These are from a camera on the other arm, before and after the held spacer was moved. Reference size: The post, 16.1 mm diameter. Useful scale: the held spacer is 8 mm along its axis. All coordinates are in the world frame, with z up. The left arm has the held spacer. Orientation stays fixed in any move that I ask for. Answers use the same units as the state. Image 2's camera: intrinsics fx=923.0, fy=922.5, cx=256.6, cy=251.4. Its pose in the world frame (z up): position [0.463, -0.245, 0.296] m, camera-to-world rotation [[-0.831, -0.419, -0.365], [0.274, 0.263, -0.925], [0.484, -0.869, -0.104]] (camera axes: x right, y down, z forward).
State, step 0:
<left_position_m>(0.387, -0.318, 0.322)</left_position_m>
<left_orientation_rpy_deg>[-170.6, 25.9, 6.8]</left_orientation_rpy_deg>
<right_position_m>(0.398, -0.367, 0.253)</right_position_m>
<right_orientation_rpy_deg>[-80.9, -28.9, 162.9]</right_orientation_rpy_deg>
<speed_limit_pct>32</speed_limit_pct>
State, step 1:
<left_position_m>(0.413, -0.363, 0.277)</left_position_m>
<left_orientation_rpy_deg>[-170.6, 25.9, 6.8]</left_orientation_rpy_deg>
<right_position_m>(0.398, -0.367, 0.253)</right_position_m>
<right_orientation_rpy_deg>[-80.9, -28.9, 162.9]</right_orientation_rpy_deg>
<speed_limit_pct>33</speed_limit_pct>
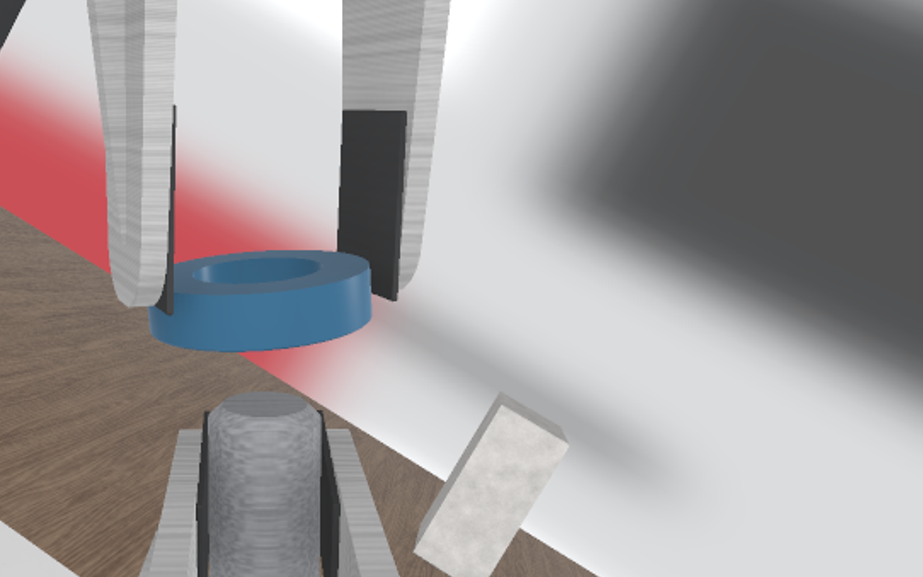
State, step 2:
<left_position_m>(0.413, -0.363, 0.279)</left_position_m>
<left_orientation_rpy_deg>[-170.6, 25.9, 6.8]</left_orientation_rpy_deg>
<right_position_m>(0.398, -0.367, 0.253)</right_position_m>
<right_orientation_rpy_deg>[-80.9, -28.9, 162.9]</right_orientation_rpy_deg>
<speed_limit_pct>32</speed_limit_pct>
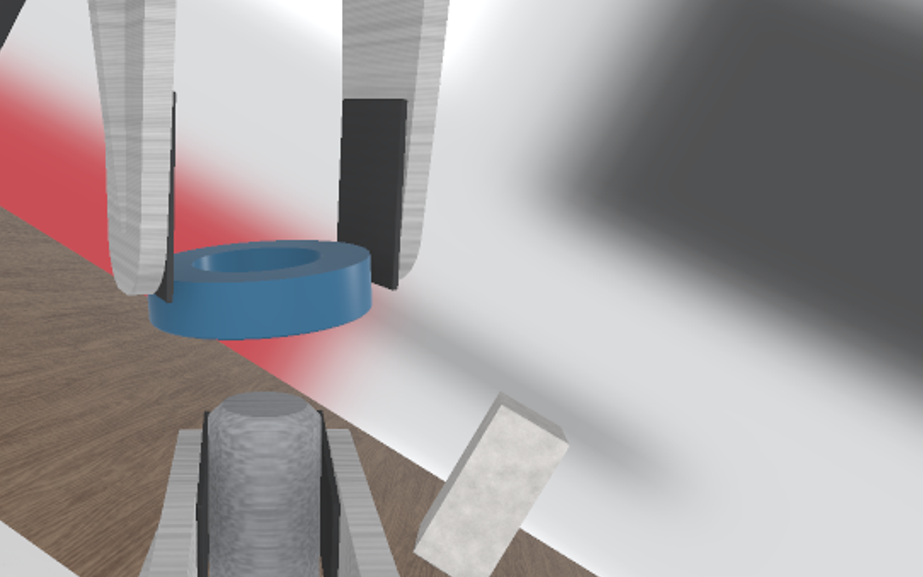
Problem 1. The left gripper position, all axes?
(0.413, -0.363, 0.279)
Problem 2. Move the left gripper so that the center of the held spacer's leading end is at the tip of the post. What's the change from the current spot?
(-0.006, 0.005, -0.011)
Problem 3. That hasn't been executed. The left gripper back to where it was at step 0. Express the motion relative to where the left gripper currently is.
(-0.026, 0.045, 0.043)
